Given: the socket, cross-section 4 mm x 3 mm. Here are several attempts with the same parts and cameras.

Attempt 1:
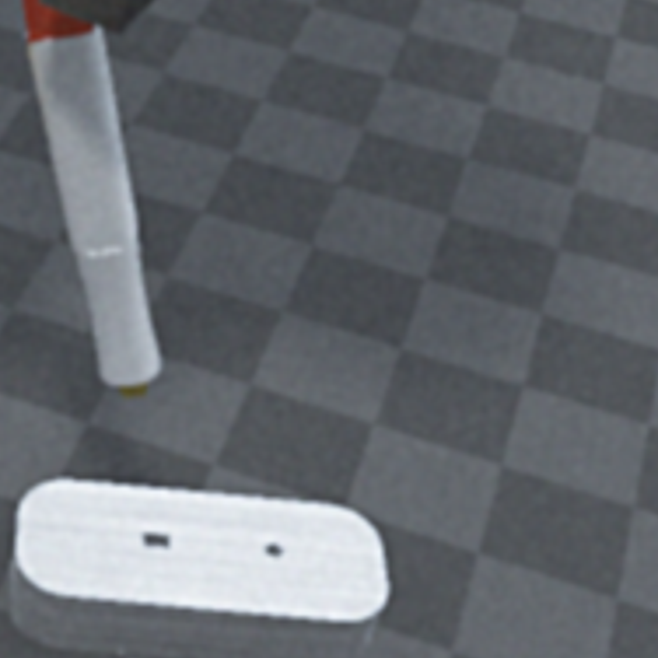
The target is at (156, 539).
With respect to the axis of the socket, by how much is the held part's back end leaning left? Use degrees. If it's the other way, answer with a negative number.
16
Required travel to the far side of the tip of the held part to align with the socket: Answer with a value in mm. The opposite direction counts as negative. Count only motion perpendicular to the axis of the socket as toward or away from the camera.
-3.2
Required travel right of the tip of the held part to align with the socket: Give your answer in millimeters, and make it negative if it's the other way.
7.0
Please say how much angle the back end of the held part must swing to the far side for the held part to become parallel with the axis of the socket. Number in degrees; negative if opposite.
5
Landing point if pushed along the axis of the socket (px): (111, 513)

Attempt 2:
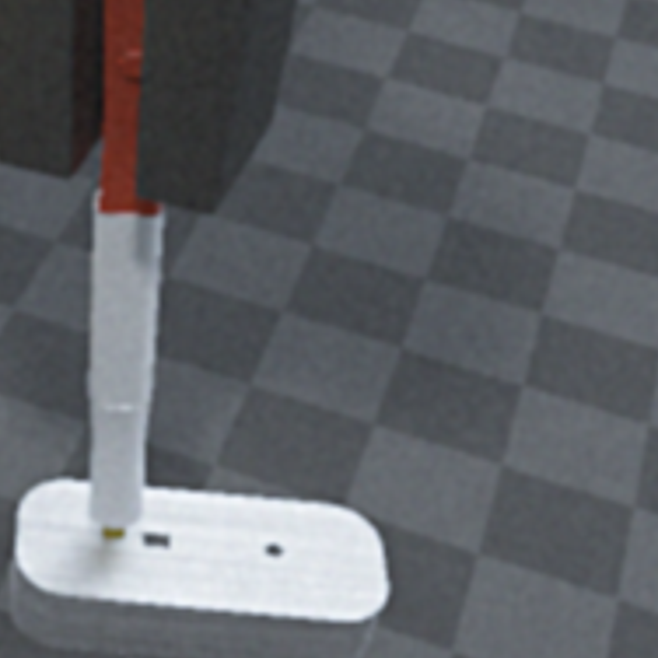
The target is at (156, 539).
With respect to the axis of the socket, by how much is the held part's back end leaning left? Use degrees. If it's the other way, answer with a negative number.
6
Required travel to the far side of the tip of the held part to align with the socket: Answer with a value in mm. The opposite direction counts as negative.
1.3
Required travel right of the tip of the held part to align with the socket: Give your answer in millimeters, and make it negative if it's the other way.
6.1
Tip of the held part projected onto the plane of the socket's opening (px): (113, 537)

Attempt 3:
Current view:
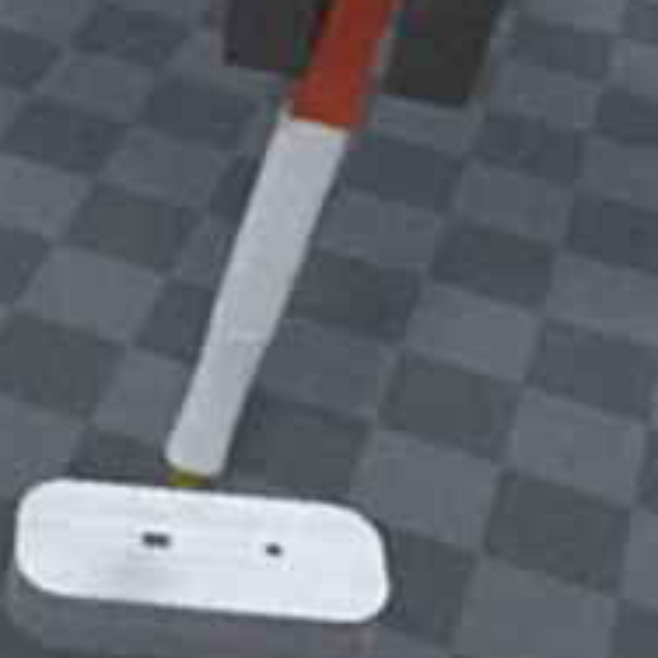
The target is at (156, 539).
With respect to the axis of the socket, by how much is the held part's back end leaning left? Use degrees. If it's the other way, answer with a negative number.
-5
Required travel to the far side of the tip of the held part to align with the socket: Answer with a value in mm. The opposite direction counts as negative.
-2.7
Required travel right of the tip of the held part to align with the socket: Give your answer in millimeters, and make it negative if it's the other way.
-2.0
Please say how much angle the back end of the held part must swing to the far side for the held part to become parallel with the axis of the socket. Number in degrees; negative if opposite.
-9
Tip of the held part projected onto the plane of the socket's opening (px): (173, 529)

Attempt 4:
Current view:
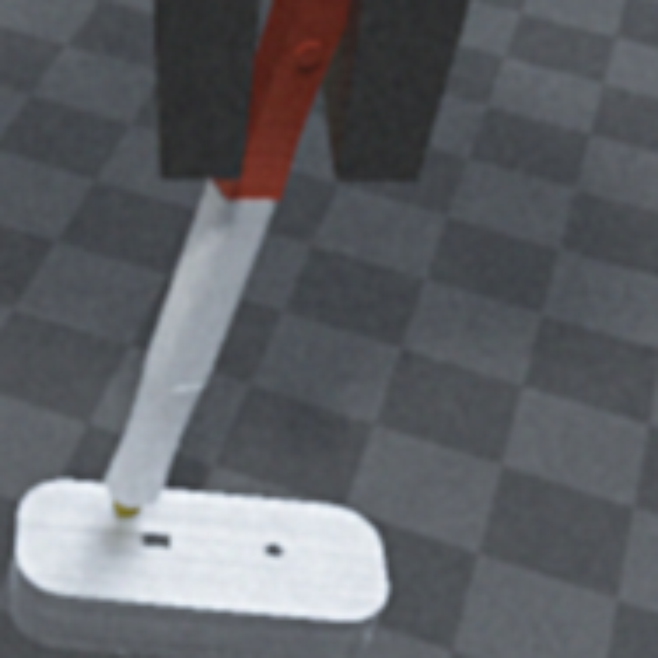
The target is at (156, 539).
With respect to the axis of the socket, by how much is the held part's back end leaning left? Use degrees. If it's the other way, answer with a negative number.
-6
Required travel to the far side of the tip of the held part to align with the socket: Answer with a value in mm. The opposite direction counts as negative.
-3.3
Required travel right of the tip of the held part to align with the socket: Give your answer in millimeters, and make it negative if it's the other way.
5.4
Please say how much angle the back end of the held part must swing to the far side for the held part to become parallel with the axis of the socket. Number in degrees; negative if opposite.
-3
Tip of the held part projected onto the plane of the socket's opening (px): (123, 515)

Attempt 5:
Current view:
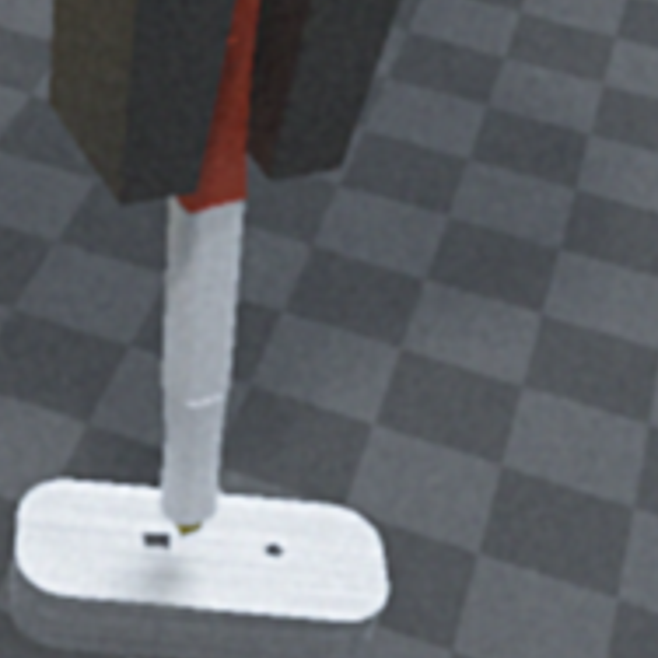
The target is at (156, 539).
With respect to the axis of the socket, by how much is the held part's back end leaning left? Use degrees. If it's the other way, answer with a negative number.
7
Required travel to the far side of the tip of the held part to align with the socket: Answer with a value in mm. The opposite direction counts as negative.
0.3
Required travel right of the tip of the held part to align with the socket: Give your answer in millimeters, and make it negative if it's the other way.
-3.9
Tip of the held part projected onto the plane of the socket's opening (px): (183, 547)

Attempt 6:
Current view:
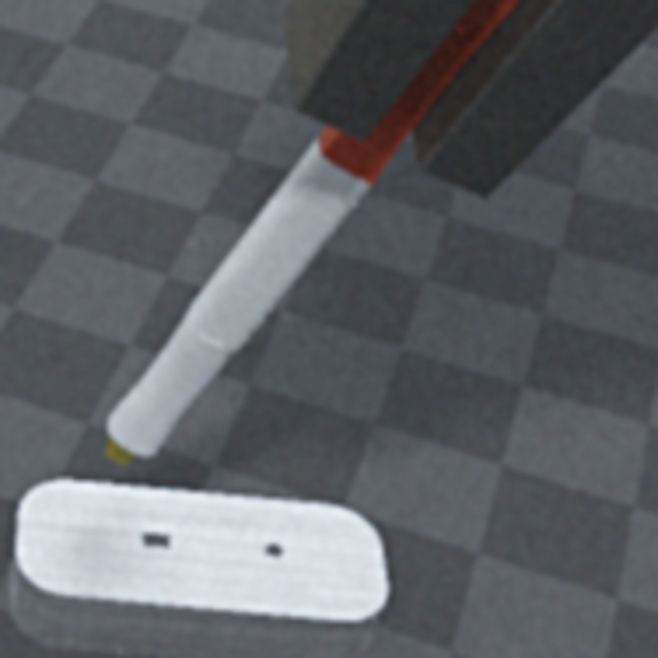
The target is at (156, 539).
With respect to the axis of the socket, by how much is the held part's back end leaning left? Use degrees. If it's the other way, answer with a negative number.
-21
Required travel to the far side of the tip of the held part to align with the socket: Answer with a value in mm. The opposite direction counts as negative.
-6.3
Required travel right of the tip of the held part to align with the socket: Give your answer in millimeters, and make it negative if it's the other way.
8.1
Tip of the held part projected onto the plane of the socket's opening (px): (107, 497)

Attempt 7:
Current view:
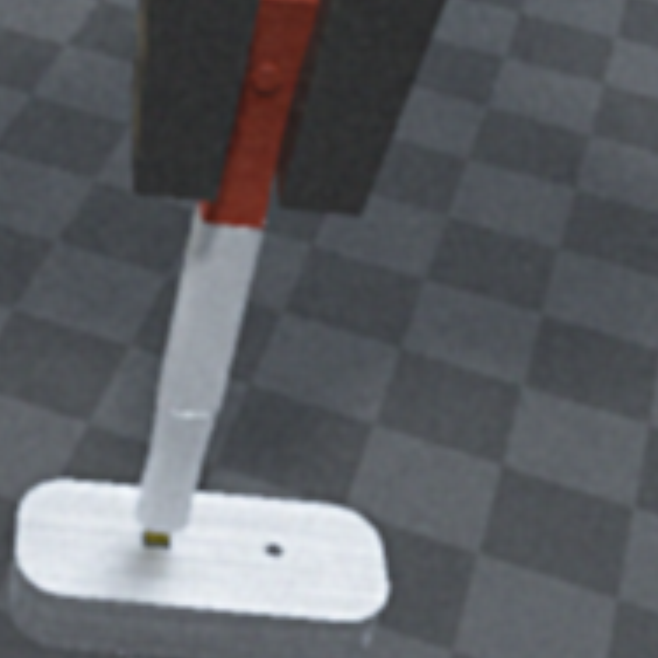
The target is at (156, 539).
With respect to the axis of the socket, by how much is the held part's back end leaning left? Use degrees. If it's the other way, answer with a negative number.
0
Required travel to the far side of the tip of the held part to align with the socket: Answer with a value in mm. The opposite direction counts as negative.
0.0
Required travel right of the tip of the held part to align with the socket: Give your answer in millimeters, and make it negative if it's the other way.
0.0
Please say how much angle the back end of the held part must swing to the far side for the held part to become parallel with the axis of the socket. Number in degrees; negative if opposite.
0
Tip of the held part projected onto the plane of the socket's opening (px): (156, 539)

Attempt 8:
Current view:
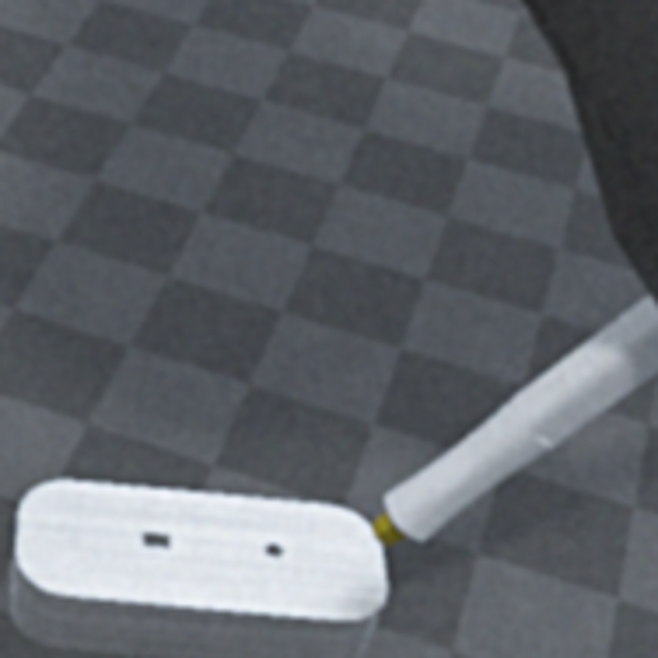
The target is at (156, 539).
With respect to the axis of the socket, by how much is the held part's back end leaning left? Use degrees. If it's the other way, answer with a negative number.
-31
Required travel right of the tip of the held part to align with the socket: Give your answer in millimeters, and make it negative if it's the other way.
-29.3
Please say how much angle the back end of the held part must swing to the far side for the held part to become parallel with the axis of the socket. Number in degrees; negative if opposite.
-13
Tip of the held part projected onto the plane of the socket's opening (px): (367, 567)
